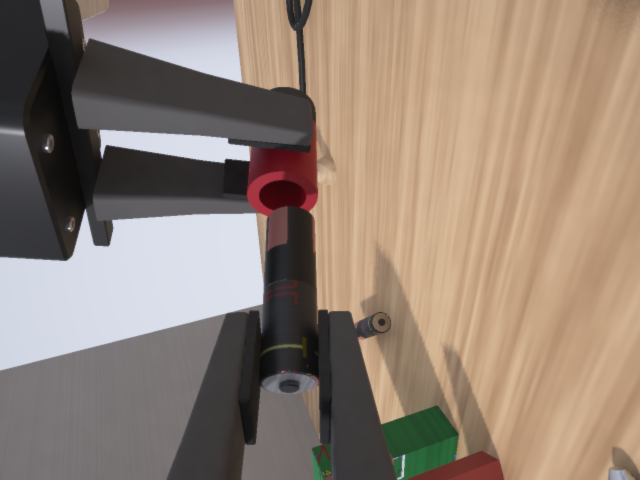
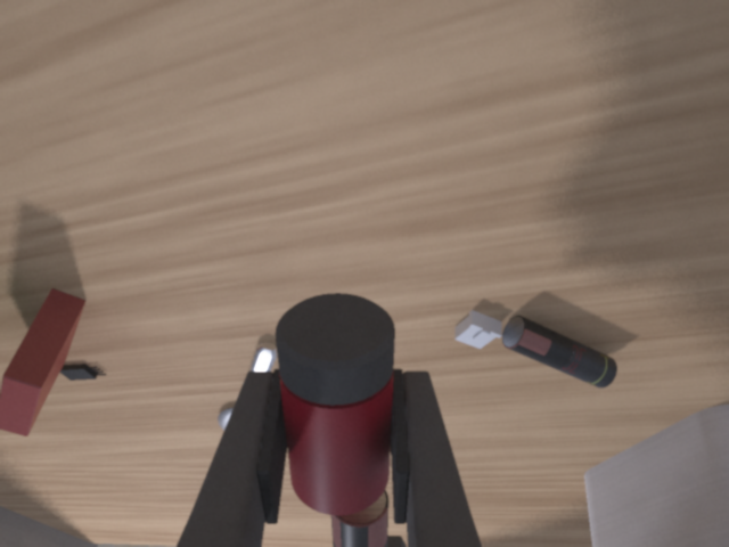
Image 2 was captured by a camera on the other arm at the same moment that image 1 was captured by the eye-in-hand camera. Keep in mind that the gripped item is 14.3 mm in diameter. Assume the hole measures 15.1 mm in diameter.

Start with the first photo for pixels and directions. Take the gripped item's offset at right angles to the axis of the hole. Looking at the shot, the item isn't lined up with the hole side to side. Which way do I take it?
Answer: Left
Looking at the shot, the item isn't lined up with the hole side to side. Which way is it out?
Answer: Right
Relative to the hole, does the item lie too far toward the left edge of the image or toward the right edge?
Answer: It lies too far toward the right edge.
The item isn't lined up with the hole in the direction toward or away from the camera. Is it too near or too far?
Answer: Too near
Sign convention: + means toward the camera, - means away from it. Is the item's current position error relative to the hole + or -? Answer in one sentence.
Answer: The error is +.
